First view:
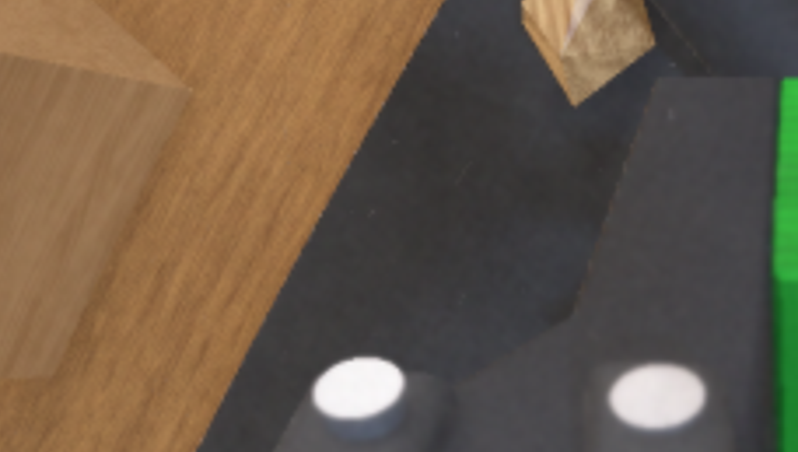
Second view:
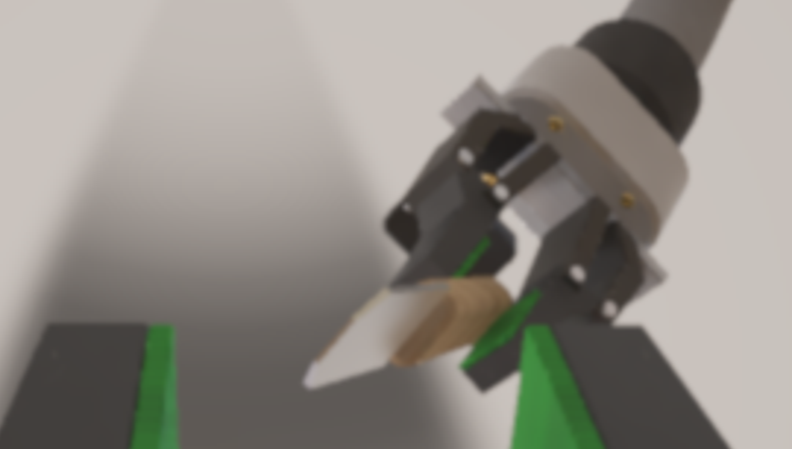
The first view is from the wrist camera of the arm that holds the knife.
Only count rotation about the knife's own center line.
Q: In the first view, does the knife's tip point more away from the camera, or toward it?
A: away

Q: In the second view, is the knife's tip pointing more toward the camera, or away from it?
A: toward

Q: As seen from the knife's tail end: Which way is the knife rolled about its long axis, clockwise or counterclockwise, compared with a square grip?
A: clockwise

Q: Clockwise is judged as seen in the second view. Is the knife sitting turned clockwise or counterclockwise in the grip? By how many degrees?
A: counterclockwise, 6°

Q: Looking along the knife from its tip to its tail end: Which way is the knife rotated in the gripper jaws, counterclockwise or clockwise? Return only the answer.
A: counterclockwise
